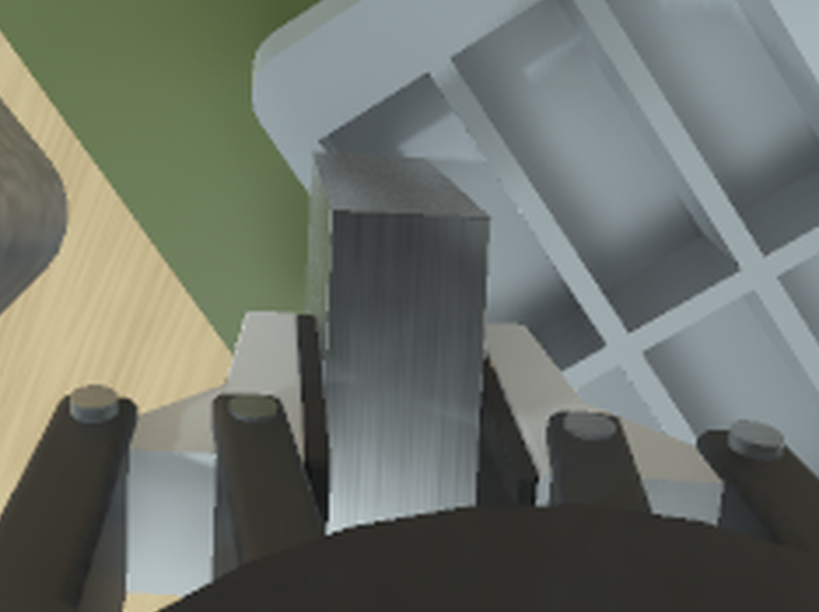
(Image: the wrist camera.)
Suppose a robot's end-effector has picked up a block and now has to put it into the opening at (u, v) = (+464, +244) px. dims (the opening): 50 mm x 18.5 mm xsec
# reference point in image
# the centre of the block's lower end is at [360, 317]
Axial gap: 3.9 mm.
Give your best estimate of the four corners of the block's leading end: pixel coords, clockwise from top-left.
[312, 152], [424, 157], [408, 480], [297, 473]
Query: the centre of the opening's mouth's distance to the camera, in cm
17.3 cm
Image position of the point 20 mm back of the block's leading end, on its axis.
[373, 358]
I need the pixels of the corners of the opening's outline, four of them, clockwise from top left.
[318, 140], [428, 71], [607, 345], [499, 407]
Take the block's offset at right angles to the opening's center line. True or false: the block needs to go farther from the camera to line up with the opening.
False
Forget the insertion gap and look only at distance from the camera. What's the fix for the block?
Move it toward the camera.
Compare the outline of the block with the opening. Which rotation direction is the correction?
Counterclockwise
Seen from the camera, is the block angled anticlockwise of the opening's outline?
No
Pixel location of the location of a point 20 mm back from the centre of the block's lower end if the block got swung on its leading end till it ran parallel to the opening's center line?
[373, 381]
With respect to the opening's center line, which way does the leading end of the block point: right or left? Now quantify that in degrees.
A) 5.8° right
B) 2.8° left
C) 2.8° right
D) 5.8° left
B
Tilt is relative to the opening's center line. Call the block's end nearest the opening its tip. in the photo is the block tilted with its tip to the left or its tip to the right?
left
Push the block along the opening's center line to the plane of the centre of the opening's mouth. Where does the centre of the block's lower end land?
[358, 306]
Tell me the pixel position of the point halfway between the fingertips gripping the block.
[381, 375]
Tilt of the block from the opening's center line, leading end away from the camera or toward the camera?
away
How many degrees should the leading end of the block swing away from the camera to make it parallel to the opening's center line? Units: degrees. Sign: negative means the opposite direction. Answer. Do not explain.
-8.5
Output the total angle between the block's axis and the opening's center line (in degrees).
8.9
